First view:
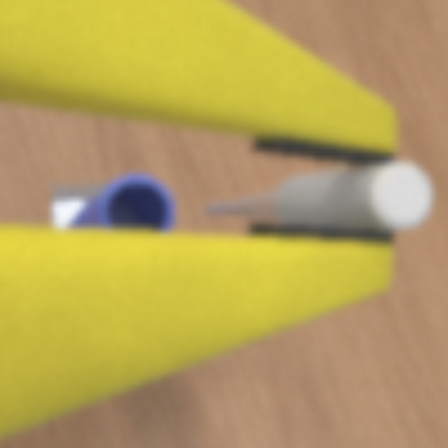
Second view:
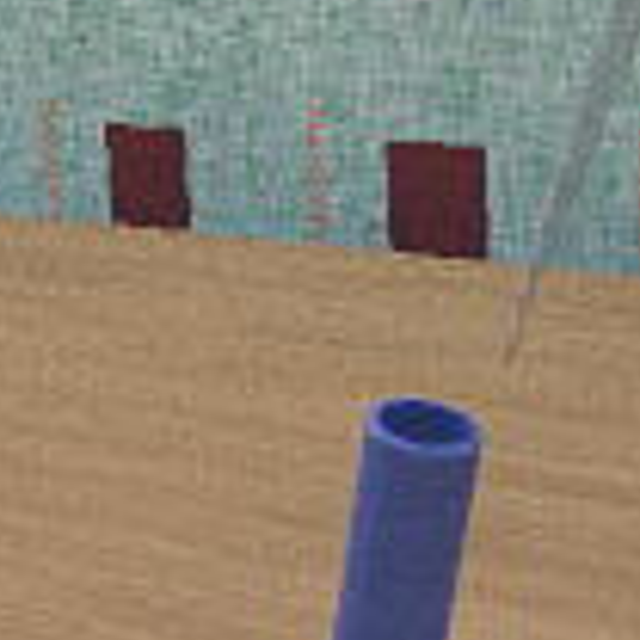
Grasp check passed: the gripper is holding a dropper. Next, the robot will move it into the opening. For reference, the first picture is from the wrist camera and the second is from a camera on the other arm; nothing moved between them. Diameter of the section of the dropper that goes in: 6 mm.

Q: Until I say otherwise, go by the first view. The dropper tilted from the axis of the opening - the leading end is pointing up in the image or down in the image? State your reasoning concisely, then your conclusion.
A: Leading end at (205, 209)
50 mm back along its center line: (292, 203)
If it were straight, that would be at (253, 184)
The difference has a component of 17.1 px down in the image
At about 5.81 px/mm, that's 17.1 / 5.81 = 2.9 mm
Its tail end leans asin(2.9 / 50) = 3° that way, so its leading end points up in the image
Answer: up

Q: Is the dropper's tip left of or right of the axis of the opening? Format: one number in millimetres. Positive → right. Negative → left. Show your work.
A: Leading end at (205, 209), opening at (137, 210)
Gap along the axis ≈ 6.0 mm
Pushed straight in, it lands at (201, 212)
Its miss has a component of 63.1 px right
Scale that way ≈ 4.93 px/mm
Offset = 63.1 / 4.93 = 12.8 mm
Answer: +12.8

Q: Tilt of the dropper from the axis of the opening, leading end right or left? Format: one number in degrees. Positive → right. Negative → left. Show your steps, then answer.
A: Leading end at (205, 209)
50 mm back along its center line: (292, 203)
If it were straight, that would be at (253, 184)
The difference has a component of 39.6 px right
At about 5.84 px/mm, that's 39.6 / 5.84 = 6.8 mm
Its tail end leans asin(6.8 / 50) = 8° that way, so its leading end points left
Answer: -8
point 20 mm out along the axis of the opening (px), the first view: (149, 202)
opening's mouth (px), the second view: (425, 423)
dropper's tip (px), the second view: (503, 364)
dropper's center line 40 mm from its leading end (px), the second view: (599, 82)
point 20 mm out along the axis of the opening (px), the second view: (448, 283)
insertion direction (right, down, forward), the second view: [-0.08, 0.92, 0.37]
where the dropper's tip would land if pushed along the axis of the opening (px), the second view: (496, 404)

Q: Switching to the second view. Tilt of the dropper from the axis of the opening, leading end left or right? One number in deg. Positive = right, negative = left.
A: -8

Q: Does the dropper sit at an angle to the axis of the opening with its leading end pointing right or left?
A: left
